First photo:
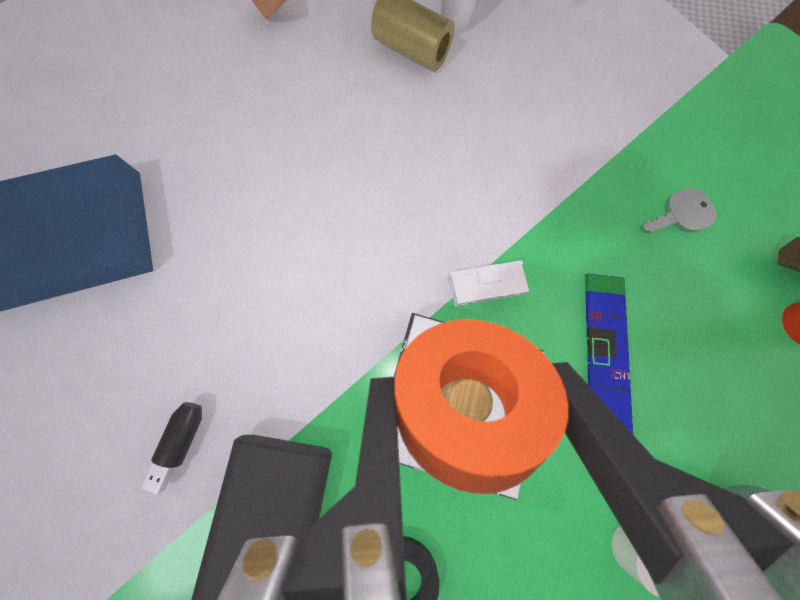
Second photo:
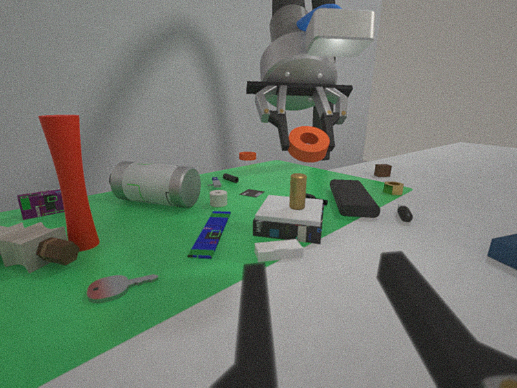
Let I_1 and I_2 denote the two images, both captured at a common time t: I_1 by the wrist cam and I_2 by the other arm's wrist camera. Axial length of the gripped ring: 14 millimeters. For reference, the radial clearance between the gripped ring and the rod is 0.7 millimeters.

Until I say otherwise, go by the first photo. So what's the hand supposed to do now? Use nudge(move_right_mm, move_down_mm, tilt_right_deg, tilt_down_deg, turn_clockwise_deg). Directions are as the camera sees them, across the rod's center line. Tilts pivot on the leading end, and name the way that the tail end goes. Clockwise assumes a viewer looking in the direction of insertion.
nudge(6.3, 0.3, 1, 31, 0)
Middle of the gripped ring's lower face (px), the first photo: (469, 409)
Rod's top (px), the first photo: (470, 401)
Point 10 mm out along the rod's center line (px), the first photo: (477, 404)
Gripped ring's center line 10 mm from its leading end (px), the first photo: (475, 390)
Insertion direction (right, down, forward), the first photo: [-0.02, 0.22, 0.98]
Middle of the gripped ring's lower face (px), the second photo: (306, 149)
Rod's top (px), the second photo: (298, 174)
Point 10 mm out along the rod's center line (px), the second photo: (299, 165)
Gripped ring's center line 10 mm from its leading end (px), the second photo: (308, 141)
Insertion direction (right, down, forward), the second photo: [-0.01, 0.95, 0.31]
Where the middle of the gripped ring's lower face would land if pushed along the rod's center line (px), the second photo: (305, 175)
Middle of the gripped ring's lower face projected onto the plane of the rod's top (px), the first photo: (451, 400)

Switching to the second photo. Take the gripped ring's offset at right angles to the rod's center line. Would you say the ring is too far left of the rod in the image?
No

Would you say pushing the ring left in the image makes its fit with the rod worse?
No

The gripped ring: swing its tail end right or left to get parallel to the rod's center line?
Left

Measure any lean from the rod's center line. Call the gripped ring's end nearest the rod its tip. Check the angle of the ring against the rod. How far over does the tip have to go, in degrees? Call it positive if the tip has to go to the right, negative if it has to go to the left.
+7°
